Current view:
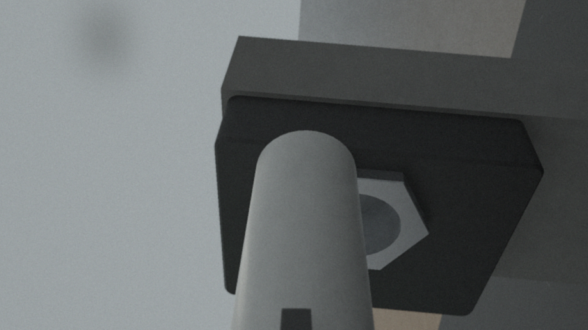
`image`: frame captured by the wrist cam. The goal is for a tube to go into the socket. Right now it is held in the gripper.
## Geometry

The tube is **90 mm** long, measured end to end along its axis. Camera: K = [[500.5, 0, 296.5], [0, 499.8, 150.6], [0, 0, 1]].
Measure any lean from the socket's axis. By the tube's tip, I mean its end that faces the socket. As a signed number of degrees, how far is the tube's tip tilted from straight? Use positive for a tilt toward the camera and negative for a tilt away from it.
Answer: -7°
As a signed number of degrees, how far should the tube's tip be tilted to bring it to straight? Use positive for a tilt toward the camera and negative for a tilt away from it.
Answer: +7°
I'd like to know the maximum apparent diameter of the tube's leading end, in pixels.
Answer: 99 px
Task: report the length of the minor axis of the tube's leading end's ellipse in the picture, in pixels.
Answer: 79 px
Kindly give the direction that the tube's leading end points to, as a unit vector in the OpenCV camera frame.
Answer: [0.03, -0.56, 0.83]
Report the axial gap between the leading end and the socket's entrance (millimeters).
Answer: 5.6 mm
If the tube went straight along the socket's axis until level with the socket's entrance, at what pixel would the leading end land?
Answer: [307, 161]
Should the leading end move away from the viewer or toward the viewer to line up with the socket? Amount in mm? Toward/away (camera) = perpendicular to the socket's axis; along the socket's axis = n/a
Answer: away, 31.6 mm
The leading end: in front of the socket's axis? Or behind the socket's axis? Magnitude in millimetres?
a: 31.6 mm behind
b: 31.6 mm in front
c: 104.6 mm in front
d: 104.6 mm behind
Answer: b
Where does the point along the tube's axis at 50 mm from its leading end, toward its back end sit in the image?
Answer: [303, 299]
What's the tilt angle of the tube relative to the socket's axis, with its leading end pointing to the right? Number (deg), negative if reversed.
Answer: -3
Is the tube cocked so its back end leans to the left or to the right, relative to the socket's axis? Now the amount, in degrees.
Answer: right, 3°
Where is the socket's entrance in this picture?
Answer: [352, 227]
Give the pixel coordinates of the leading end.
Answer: [306, 172]
